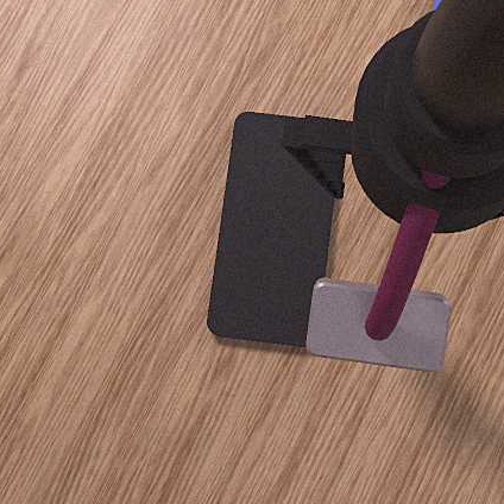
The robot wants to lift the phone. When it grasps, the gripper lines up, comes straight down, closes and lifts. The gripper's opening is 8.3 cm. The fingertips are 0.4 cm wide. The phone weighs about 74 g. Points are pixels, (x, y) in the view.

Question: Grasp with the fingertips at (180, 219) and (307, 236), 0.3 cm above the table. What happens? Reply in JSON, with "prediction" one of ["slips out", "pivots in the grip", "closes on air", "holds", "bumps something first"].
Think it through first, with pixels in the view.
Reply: Way in: a finger hits the phone at (307, 237).
Answer: {"prediction": "bumps something first"}
